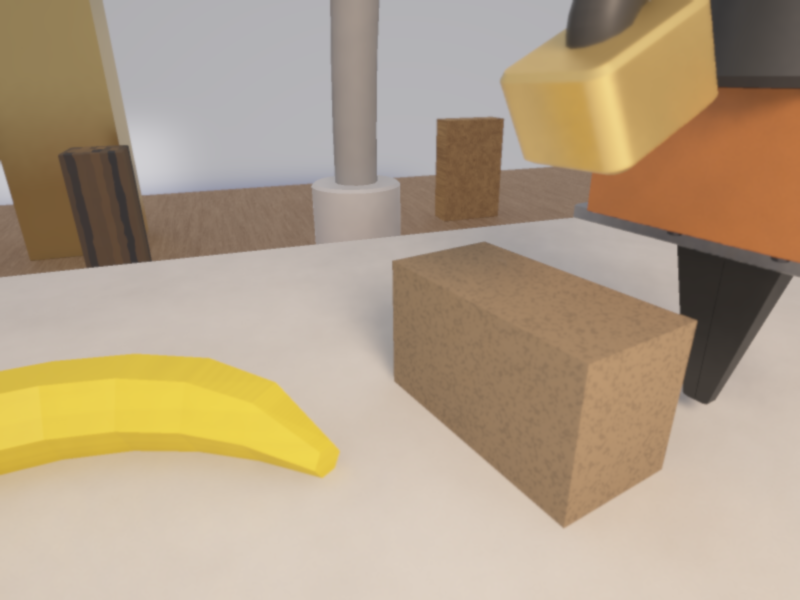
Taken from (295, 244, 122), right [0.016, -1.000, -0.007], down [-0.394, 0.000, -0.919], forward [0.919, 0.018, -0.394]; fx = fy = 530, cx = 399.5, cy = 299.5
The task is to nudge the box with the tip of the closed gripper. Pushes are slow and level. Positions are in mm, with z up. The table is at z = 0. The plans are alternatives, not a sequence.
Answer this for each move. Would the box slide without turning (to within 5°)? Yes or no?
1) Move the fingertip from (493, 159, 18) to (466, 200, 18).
Yes
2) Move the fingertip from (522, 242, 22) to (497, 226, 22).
Yes
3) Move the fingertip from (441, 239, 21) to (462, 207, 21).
Yes
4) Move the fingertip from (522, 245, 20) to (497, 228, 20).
Yes
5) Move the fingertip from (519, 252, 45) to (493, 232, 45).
Yes
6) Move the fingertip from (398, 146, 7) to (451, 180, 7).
No
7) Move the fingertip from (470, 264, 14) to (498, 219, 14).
No
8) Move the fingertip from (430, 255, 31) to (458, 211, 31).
Yes
